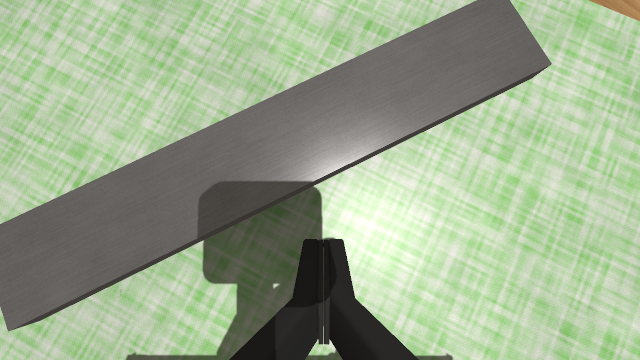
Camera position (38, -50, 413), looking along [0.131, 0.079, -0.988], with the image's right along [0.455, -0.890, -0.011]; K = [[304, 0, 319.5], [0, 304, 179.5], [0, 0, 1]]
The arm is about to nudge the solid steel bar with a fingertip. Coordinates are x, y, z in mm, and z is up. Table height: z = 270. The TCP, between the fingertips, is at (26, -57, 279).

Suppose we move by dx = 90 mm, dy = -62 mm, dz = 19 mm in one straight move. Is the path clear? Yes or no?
Yes
